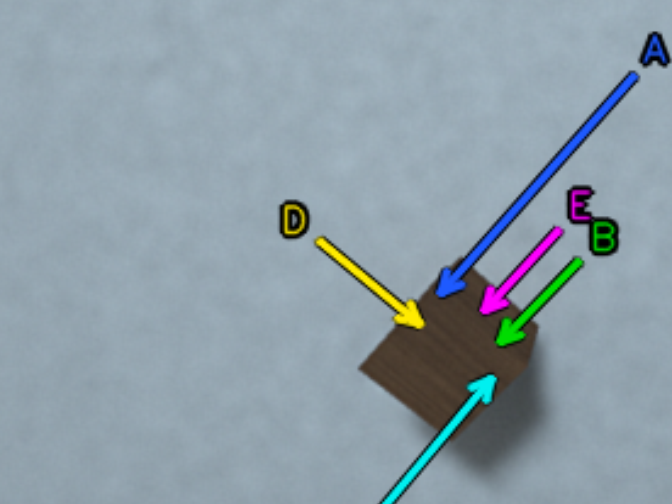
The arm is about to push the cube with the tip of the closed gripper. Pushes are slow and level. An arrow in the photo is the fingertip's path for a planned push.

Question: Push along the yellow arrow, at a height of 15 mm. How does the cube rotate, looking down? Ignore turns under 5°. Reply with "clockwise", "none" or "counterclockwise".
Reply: none
